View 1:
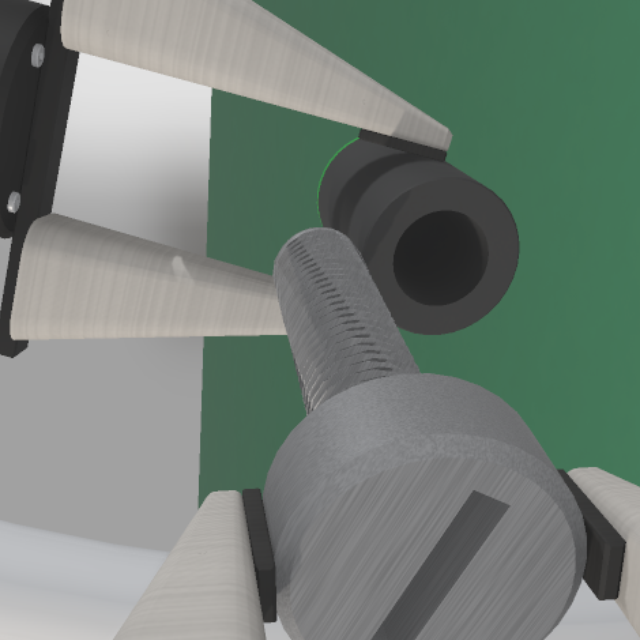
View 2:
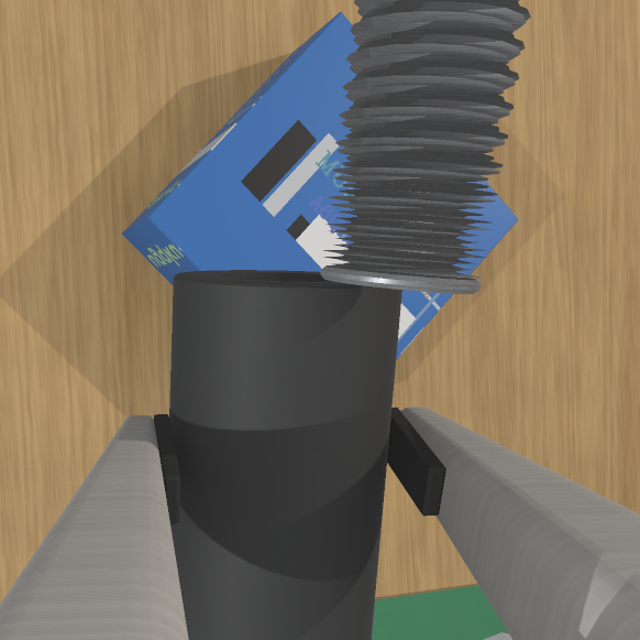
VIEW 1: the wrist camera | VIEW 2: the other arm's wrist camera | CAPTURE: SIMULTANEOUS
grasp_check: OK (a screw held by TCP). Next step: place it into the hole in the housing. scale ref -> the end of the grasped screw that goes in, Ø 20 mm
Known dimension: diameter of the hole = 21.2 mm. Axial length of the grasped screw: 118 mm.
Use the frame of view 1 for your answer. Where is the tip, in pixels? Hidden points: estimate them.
[317, 269]
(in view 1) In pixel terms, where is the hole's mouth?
[440, 259]
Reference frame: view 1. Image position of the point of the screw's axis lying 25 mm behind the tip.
[332, 309]
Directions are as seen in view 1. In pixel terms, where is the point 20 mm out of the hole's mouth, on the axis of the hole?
[465, 283]
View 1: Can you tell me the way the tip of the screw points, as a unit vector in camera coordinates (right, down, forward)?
[-0.03, -0.51, 0.86]
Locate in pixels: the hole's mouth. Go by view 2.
[285, 276]
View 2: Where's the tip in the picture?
[397, 285]
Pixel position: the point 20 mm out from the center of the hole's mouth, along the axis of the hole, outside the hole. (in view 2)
[292, 144]
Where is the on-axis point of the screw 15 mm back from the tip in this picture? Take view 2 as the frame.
[416, 162]
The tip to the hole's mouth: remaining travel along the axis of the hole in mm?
0.7 mm
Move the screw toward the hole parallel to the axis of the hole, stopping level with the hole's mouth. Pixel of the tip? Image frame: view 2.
[396, 291]
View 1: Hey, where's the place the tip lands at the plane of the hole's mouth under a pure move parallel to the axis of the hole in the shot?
[316, 268]
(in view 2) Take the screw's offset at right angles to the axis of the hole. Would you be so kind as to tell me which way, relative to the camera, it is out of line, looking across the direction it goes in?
Toward the camera
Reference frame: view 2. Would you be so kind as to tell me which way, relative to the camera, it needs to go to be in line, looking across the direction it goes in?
Away from the camera
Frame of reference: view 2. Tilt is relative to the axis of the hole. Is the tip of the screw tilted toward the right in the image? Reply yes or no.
no
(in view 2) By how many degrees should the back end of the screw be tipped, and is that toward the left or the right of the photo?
4°, toward the left.
